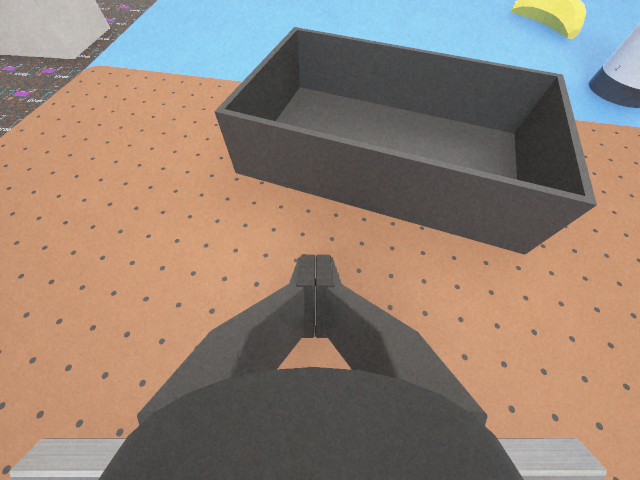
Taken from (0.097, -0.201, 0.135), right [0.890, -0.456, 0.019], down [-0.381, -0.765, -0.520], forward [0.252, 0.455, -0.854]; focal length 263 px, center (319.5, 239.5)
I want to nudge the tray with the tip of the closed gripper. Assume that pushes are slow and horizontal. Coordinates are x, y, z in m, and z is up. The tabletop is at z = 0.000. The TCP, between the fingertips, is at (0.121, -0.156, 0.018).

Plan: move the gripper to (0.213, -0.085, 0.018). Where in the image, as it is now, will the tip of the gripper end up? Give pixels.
(388, 136)

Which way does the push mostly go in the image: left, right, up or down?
up

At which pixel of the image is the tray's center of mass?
(391, 134)

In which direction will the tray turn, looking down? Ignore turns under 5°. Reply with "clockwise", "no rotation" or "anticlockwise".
no rotation
